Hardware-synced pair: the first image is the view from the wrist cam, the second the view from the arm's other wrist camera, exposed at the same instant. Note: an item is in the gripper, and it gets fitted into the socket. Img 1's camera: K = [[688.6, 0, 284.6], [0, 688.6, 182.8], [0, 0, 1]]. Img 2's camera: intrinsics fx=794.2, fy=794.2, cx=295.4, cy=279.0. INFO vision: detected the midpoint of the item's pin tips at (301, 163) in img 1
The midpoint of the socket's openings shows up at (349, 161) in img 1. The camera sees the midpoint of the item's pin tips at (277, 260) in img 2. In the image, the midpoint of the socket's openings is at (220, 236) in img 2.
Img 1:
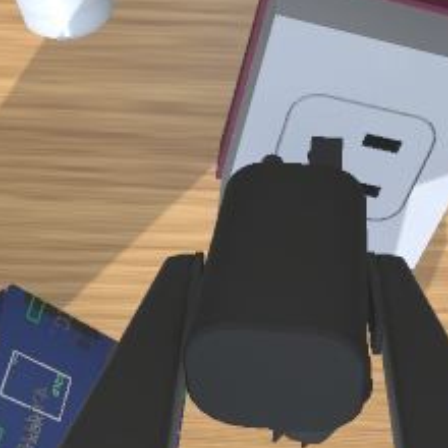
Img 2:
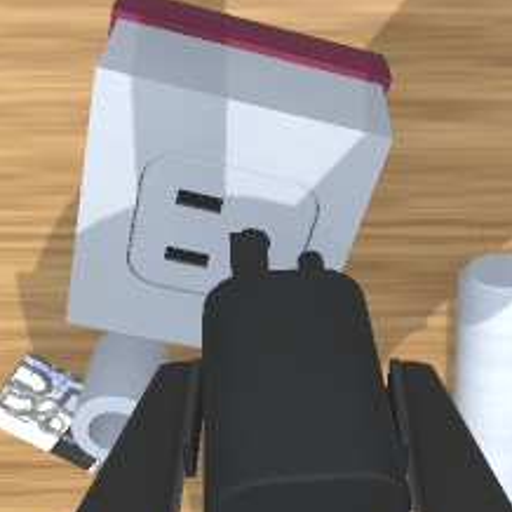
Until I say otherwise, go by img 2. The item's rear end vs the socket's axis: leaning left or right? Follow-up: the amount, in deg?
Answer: Right, 5°
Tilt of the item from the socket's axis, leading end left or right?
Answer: Left
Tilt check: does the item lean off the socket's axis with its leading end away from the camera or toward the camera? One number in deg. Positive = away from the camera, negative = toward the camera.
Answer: -1
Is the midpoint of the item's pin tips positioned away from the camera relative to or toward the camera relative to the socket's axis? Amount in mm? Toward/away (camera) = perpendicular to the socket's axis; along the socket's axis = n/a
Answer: Away, 1.5 mm
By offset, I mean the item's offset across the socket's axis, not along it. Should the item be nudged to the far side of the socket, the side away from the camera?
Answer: No
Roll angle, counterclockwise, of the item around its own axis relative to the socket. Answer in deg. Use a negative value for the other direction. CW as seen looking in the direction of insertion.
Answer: 15
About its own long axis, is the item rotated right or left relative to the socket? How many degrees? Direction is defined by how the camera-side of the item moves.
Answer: Left, 15°
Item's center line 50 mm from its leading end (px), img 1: (277, 356)
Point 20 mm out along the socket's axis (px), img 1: (356, 224)
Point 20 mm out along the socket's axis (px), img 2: (211, 308)
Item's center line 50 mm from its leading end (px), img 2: (304, 499)
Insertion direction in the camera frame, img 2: [0.00, -0.63, 0.78]
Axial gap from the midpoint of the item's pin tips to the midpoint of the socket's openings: 4.1 mm
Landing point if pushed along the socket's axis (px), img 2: (277, 247)
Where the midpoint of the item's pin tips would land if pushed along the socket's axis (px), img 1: (300, 152)
